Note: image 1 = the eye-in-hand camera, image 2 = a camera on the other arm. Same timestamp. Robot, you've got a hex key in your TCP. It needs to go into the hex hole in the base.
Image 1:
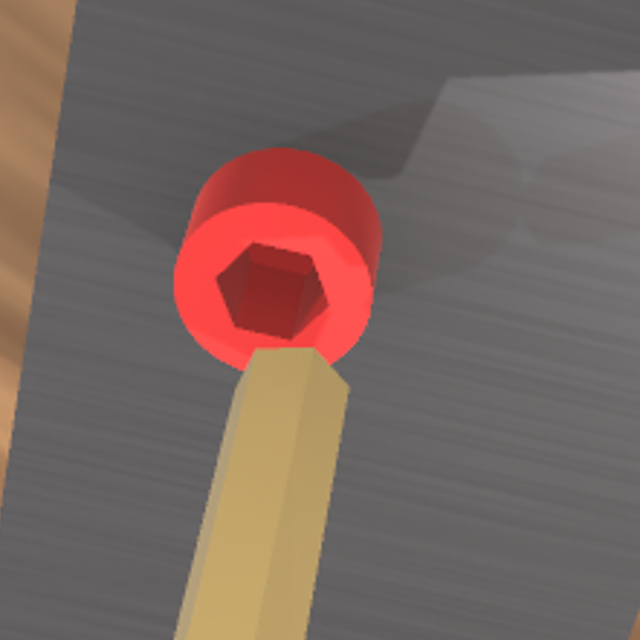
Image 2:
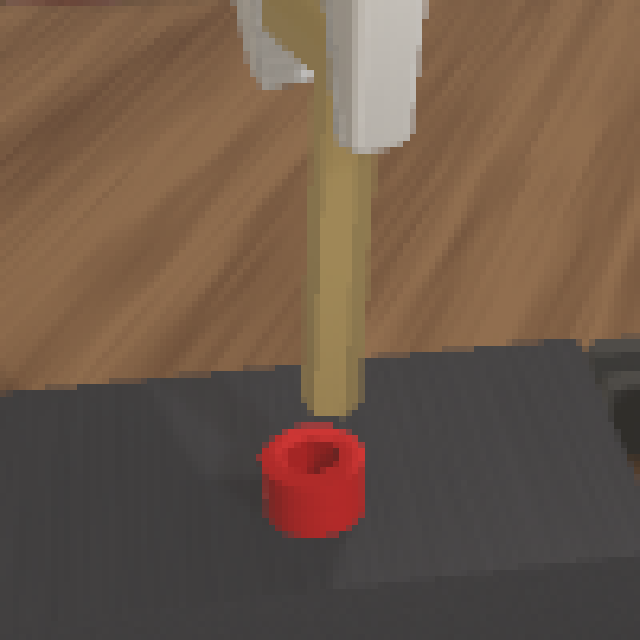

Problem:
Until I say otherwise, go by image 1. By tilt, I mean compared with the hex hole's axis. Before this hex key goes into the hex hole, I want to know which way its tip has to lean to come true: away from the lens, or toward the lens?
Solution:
Away from the lens
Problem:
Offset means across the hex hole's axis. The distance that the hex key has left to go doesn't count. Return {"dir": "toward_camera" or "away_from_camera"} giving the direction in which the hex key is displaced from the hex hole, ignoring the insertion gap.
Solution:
{"dir": "away_from_camera"}
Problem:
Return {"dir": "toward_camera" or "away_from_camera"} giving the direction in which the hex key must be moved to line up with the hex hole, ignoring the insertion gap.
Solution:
{"dir": "toward_camera"}
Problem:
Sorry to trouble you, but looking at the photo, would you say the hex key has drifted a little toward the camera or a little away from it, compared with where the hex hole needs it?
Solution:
away
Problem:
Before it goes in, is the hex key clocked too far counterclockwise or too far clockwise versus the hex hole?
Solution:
counterclockwise
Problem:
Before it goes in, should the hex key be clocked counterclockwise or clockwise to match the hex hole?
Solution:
clockwise
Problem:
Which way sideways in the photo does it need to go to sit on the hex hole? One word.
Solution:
left
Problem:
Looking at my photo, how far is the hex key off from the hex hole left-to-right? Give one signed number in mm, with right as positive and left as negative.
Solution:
+2.4 mm
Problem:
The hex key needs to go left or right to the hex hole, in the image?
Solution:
Left
